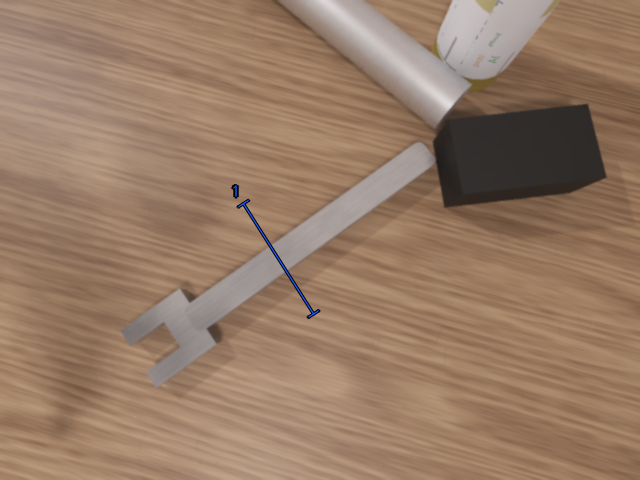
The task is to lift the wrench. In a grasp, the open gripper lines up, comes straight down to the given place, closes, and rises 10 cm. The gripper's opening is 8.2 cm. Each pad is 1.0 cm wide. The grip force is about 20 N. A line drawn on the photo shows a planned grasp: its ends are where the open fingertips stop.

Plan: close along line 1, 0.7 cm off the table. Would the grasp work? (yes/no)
yes
